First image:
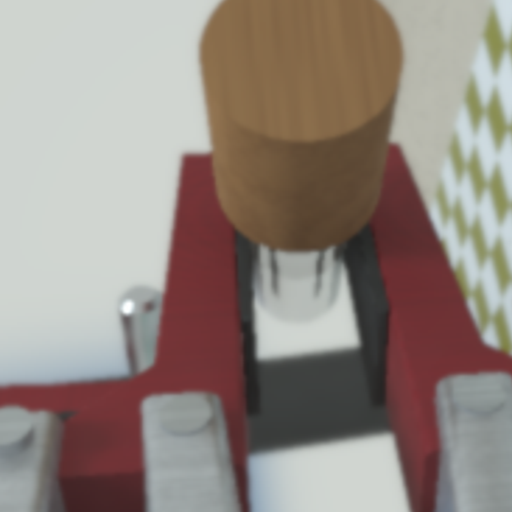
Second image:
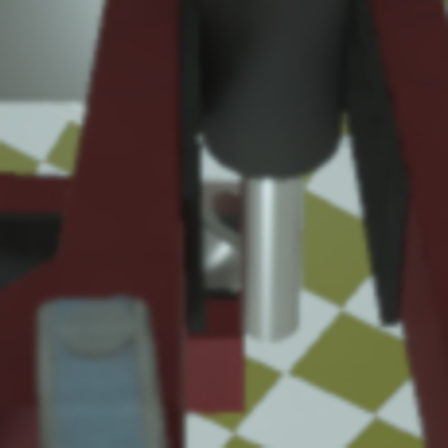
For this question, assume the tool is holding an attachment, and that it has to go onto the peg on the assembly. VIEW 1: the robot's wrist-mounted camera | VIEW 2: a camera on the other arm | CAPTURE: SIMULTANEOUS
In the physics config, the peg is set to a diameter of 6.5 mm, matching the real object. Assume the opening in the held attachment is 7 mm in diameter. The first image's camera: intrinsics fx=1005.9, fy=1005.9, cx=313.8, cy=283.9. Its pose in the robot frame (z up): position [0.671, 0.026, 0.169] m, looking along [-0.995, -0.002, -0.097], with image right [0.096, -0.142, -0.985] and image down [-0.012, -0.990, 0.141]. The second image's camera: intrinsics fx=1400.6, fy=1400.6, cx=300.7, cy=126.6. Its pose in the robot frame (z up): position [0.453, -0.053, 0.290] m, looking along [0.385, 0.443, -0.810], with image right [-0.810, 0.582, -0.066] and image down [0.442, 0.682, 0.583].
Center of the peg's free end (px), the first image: (139, 294)
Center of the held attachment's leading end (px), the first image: (296, 283)
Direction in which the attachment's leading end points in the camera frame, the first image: [-0.02, 0.38, 0.92]
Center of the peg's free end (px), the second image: (269, 326)
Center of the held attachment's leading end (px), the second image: (236, 213)
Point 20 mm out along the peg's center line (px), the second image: (268, 444)
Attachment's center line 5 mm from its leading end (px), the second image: (215, 238)
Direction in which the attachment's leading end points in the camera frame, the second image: [0.53, -0.67, -0.51]
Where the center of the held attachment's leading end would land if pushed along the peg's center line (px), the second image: (236, 191)
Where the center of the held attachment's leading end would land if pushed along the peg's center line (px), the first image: (296, 303)
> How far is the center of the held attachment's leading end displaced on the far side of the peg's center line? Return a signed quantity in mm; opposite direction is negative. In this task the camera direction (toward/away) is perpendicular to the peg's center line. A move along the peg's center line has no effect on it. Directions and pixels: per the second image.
22.4
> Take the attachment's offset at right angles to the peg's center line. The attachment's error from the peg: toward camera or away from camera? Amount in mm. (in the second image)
Away from camera, 22.4 mm.
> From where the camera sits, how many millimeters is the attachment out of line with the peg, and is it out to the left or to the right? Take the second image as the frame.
3.9 mm, to the left
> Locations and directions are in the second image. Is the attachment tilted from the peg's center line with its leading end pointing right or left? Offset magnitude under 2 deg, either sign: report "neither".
Right
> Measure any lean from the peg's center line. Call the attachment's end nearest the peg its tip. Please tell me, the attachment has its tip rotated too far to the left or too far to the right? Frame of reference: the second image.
Too far to the right.
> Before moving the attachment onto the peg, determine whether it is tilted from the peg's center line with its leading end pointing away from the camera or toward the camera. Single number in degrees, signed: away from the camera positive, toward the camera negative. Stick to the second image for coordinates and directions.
0
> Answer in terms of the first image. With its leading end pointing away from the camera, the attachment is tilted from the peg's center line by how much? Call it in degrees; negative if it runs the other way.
31
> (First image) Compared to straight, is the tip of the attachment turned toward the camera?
No
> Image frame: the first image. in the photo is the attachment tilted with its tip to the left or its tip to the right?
right
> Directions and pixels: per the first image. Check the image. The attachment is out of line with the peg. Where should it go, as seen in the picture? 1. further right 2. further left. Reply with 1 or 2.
2
